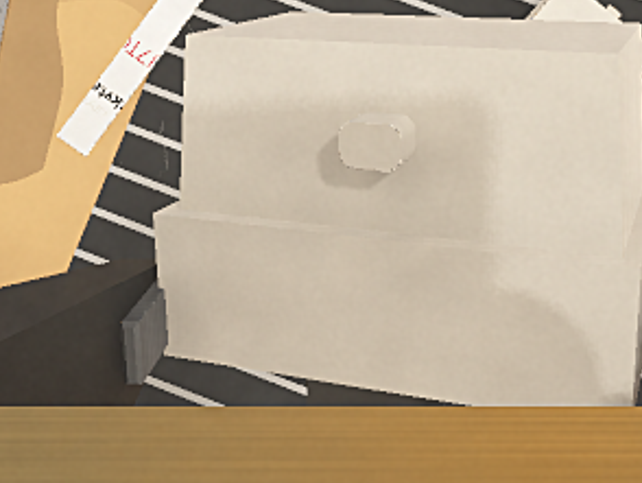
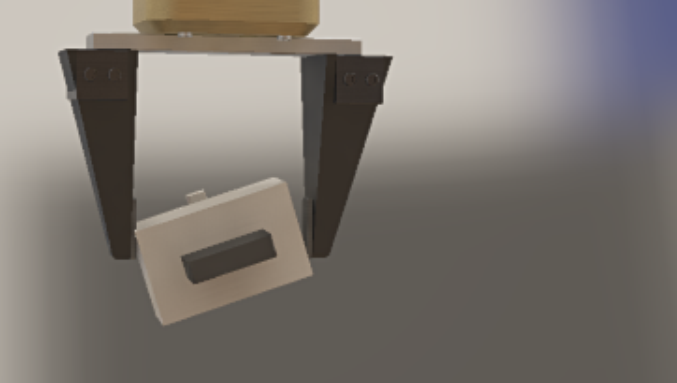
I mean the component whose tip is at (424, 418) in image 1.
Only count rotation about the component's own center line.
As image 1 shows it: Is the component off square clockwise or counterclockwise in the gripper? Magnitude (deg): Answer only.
Clockwise, 18.0°
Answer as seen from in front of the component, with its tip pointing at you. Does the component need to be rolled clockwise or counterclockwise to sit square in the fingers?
Clockwise
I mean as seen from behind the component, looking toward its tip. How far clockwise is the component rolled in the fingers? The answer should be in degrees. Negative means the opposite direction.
18.0
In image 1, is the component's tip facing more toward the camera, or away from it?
Away
